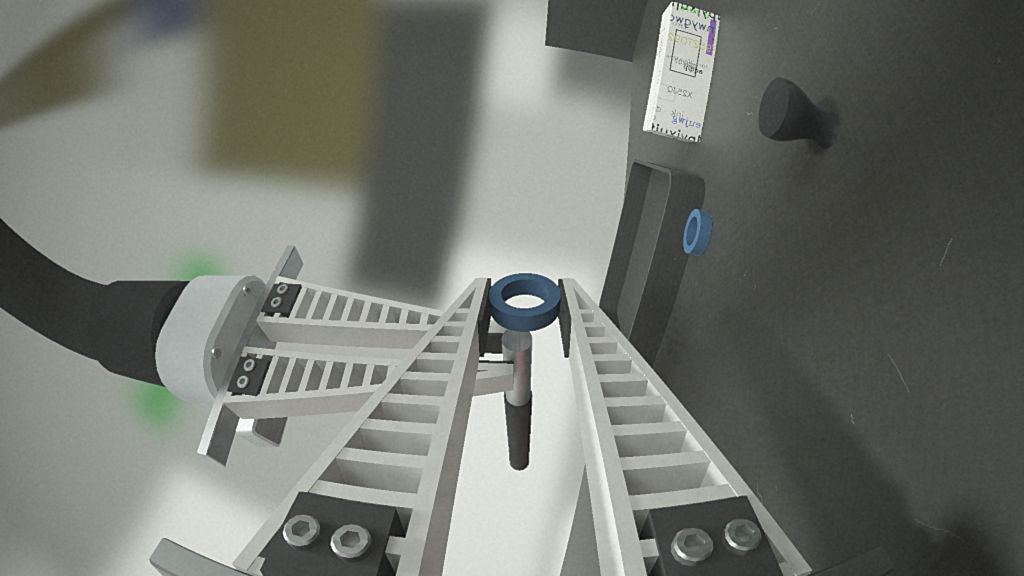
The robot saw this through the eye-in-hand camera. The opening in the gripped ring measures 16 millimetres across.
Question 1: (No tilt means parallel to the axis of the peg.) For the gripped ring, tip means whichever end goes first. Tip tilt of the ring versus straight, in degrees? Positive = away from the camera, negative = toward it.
-12°

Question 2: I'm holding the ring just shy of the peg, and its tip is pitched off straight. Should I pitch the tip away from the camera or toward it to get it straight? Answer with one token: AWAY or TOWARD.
AWAY

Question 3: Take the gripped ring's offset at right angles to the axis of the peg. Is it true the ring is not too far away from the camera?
No

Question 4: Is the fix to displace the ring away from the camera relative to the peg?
No

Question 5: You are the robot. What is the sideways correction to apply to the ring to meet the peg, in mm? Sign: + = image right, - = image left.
-2.8 mm
